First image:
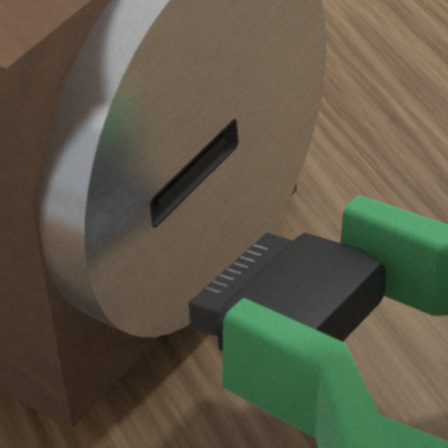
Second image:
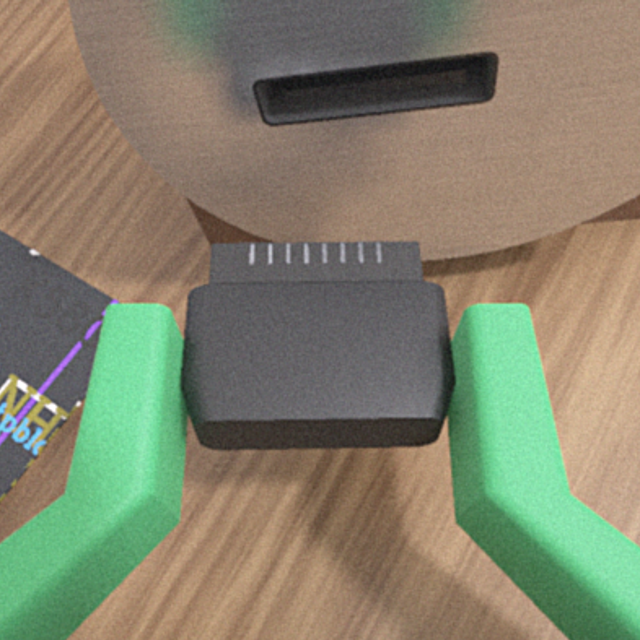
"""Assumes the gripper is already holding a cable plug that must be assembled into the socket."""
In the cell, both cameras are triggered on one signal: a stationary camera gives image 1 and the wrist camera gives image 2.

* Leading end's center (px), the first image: (229, 278)
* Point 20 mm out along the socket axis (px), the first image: (273, 203)
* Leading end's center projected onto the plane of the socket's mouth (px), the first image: (173, 254)

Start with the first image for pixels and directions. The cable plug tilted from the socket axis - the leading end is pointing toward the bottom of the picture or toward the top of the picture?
Down

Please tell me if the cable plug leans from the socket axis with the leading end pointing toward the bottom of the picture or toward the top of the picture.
Down

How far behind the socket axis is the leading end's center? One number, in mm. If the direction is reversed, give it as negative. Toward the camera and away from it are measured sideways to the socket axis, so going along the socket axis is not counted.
5.2

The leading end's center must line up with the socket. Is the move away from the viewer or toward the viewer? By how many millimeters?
5.2 mm toward
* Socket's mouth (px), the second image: (374, 91)

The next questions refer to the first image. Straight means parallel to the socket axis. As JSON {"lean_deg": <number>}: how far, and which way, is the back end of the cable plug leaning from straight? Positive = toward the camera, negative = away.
{"lean_deg": 3}

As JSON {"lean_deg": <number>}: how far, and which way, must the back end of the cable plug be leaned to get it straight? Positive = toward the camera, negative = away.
{"lean_deg": -3}

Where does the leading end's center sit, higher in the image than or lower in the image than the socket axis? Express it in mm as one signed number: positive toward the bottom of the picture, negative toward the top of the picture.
18.1

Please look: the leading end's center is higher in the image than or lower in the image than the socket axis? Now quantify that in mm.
18.1 mm lower
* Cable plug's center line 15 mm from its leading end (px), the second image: (317, 341)
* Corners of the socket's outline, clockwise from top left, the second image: (255, 83), (495, 54), (490, 99), (267, 124)

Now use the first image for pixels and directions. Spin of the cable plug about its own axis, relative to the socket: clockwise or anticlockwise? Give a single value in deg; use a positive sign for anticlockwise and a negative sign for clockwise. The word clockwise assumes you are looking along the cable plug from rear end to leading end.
-8

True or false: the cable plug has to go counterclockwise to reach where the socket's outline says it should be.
True.
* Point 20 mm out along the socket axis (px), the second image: (379, 214)
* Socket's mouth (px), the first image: (195, 172)
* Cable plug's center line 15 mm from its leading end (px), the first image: (289, 298)
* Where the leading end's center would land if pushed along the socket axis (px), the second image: (315, 176)
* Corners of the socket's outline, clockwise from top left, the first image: (150, 201), (235, 119), (237, 145), (154, 227)
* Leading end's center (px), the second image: (315, 255)

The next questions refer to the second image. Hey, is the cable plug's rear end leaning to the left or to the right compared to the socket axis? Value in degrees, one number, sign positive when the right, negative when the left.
1
